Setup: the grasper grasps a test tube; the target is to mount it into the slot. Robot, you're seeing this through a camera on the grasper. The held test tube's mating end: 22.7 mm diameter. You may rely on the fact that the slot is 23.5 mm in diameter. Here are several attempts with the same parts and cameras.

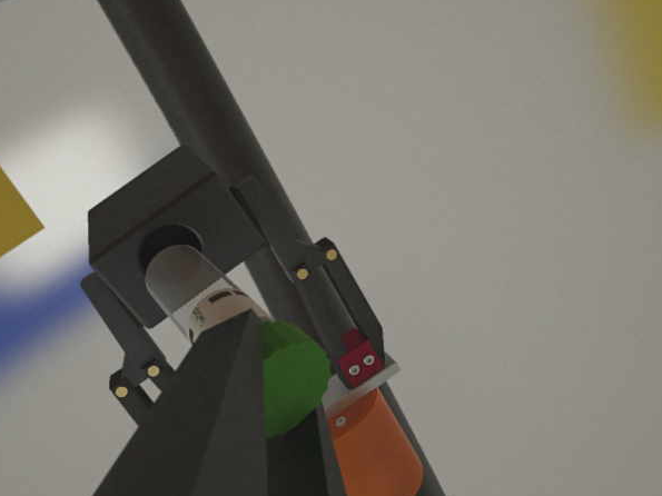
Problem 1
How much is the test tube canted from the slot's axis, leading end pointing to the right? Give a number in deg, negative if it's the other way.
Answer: -12
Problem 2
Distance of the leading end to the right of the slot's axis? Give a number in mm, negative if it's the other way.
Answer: -1
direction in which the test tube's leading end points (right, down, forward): [-0.54, -0.35, 0.77]
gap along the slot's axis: 13 mm

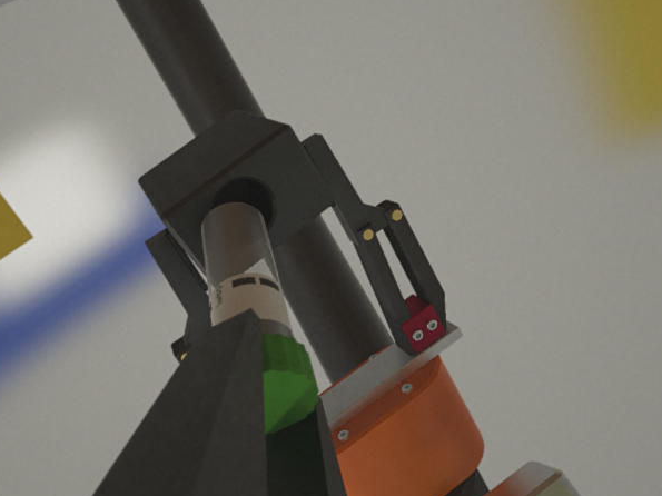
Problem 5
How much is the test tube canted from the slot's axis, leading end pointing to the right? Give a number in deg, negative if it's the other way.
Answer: 8
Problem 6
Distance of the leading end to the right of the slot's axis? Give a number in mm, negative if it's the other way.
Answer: -5
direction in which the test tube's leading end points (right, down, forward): [-0.19, -0.62, 0.76]
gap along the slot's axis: 4 mm

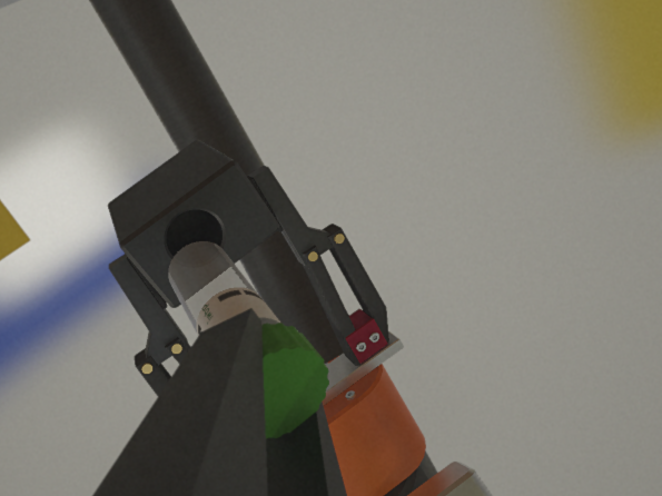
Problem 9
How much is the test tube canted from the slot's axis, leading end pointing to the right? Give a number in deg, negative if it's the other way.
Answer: -4
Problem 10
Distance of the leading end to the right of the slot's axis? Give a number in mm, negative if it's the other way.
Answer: -5
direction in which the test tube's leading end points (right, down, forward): [-0.41, -0.38, 0.83]
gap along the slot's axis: 27 mm

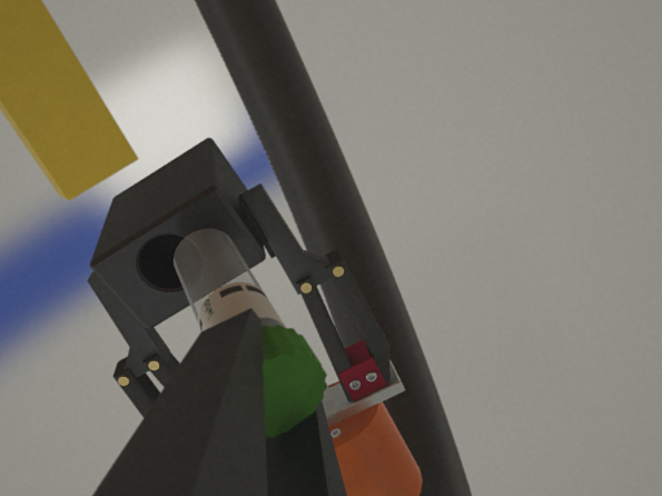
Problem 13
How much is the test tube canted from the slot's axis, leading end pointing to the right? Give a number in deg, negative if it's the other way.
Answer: -14
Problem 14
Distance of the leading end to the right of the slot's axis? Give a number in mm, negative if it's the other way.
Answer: 12
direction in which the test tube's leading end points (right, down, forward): [-0.37, -0.46, 0.81]
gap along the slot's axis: 11 mm

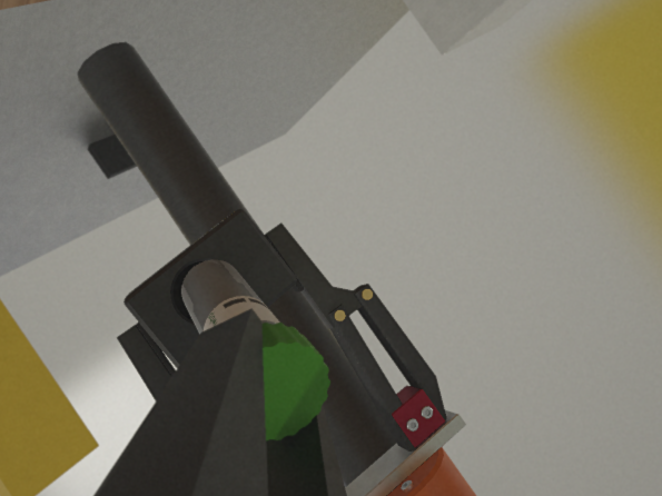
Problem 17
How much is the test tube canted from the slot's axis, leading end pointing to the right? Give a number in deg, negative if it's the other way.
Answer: -7
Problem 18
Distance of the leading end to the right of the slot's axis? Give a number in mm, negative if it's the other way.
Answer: 2
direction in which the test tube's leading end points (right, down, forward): [-0.35, -0.27, 0.90]
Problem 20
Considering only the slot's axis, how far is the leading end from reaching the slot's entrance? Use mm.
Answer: Hard to tell when looking along the axis: about 0 to 13 mm. A look from the side would help.

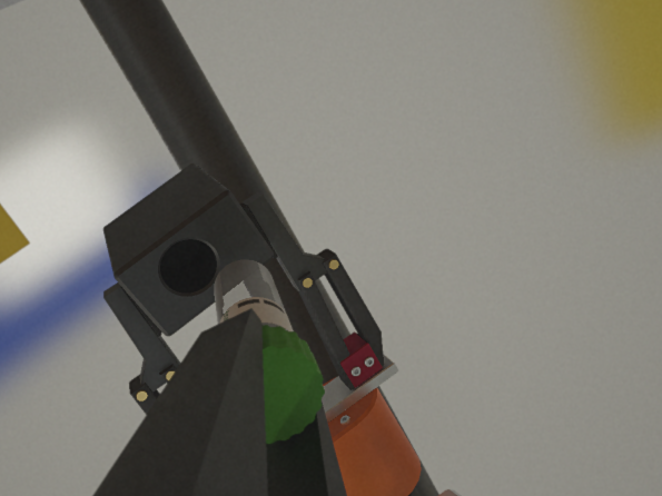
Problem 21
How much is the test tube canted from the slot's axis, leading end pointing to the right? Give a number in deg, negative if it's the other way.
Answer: 11
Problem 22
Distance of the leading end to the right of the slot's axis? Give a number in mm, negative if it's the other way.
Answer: 15
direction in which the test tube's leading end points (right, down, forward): [-0.16, -0.28, 0.95]
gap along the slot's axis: 26 mm

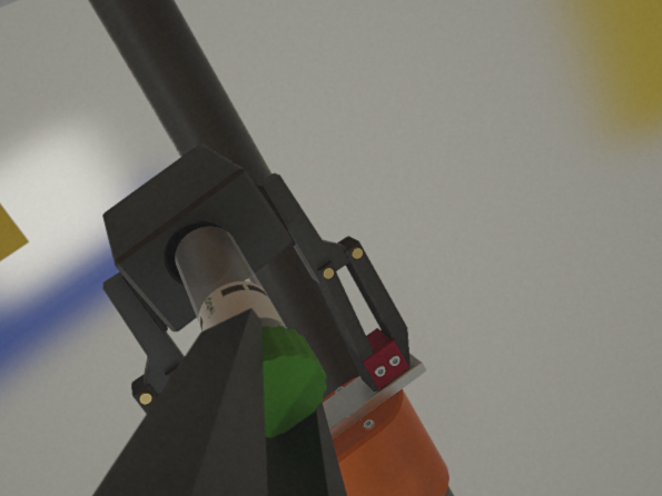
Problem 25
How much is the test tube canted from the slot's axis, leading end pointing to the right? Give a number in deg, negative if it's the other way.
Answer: -1
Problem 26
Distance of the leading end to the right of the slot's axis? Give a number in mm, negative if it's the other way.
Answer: 2
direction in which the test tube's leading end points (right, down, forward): [-0.36, -0.47, 0.81]
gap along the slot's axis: 3 mm

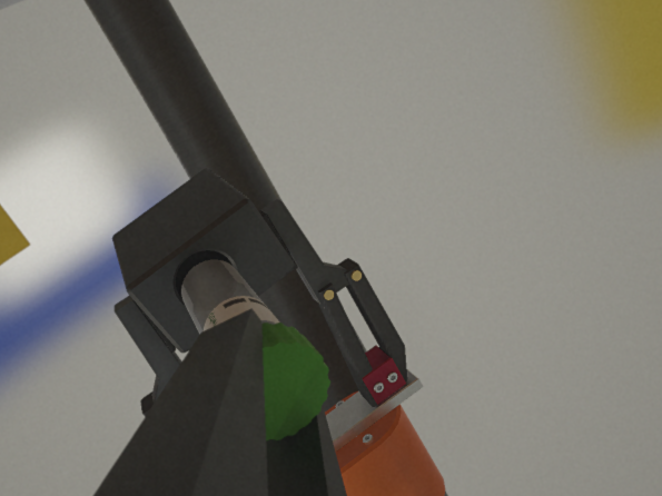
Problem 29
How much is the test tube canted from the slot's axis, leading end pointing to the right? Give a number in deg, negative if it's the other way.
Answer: 0
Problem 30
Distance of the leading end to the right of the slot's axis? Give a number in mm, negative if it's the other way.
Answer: 0
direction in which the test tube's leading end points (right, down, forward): [-0.35, -0.27, 0.90]
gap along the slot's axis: 8 mm
